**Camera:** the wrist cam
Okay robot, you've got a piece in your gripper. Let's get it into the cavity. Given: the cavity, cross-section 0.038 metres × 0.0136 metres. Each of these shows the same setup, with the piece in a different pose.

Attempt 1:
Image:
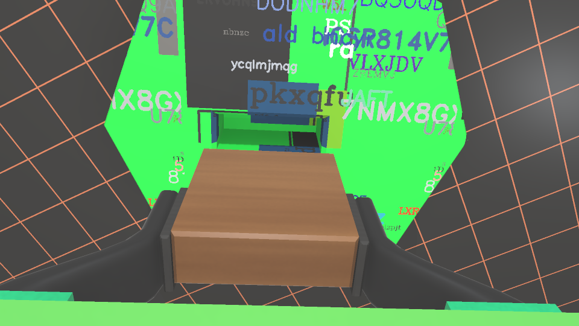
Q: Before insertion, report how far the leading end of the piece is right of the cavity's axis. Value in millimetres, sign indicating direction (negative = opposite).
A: 0.0
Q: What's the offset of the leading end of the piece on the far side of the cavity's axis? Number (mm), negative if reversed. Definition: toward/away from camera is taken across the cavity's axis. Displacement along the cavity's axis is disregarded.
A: 0.0
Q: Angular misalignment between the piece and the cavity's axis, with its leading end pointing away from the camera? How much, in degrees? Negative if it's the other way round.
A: 0
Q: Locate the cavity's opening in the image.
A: (269, 135)
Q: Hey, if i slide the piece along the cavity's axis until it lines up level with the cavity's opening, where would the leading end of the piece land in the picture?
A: (269, 135)

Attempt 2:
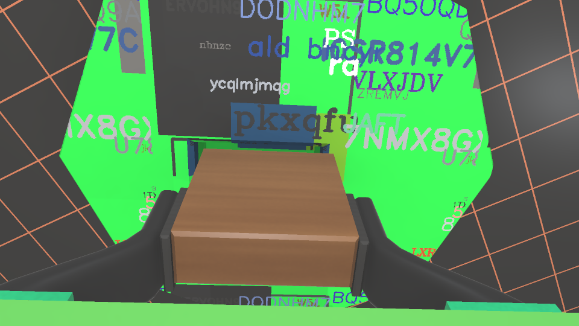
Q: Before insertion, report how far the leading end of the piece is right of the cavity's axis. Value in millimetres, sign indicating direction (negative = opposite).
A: 3.0
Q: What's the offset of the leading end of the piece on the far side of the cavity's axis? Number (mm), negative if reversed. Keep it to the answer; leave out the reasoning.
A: 0.0
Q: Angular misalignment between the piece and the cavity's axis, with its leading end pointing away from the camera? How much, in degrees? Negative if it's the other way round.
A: 0
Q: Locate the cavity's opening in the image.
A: (258, 167)
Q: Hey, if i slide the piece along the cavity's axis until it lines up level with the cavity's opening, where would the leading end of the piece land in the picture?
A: (268, 168)

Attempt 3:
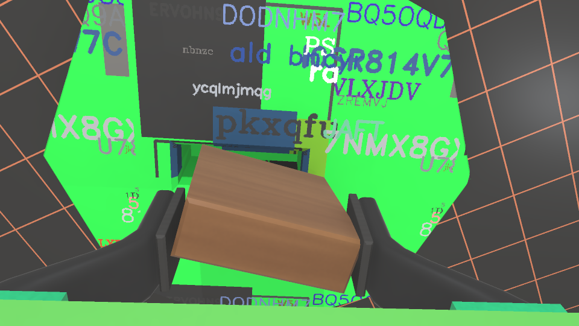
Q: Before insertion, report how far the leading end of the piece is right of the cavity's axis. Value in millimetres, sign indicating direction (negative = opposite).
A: 6.0
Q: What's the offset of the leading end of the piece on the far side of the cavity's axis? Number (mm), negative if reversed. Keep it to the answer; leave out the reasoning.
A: 0.8
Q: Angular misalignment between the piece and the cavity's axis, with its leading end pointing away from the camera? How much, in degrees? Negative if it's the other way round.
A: 9
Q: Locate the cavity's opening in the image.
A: (239, 170)
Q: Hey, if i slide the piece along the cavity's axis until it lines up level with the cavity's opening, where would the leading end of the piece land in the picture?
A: (259, 175)

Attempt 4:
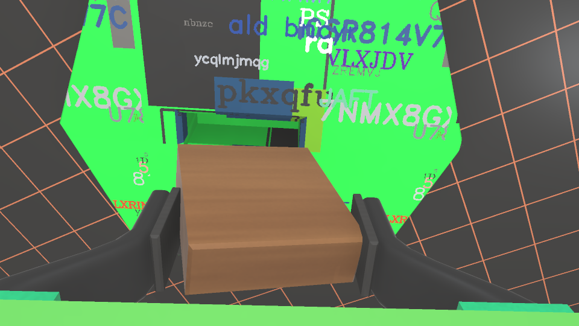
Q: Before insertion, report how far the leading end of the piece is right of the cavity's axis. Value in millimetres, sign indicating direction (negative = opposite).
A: 2.4
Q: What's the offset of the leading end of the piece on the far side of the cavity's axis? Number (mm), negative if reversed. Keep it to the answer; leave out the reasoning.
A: 0.5
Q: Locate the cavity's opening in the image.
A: (240, 137)
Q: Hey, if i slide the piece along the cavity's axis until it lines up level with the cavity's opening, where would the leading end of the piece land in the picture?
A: (247, 140)

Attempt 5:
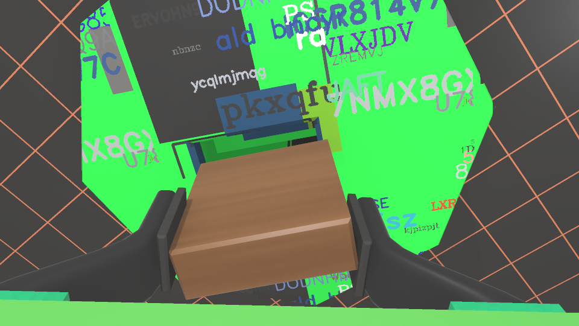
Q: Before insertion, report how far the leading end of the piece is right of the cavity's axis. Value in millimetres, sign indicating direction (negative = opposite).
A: 4.2
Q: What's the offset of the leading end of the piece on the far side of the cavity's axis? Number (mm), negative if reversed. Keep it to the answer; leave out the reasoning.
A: 1.1
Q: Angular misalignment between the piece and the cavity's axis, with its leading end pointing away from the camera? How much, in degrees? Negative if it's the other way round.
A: 1
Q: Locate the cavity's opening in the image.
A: (257, 154)
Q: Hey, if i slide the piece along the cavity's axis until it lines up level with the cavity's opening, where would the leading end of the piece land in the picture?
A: (270, 159)

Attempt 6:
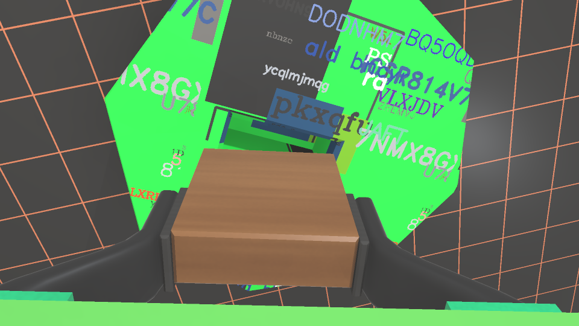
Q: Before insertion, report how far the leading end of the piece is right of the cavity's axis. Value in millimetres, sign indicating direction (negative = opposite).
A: -5.7
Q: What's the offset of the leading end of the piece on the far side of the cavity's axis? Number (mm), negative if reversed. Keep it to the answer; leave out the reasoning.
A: -3.9
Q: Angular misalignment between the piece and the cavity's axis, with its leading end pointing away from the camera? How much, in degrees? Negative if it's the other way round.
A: 3
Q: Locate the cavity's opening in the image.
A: (281, 148)
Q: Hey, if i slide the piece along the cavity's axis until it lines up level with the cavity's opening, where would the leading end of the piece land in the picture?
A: (262, 142)

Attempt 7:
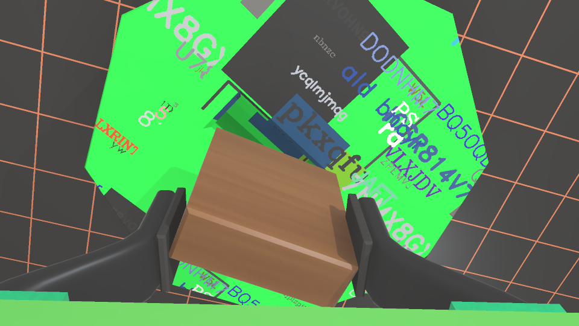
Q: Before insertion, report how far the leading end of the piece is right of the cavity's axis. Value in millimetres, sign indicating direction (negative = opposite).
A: -0.1
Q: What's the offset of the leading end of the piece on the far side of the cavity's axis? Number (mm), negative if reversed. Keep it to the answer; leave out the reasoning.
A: 0.2
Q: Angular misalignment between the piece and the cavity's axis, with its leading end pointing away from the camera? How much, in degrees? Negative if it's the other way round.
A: -1
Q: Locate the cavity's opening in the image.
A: (270, 154)
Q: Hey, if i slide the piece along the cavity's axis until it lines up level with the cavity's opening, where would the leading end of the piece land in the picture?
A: (270, 154)
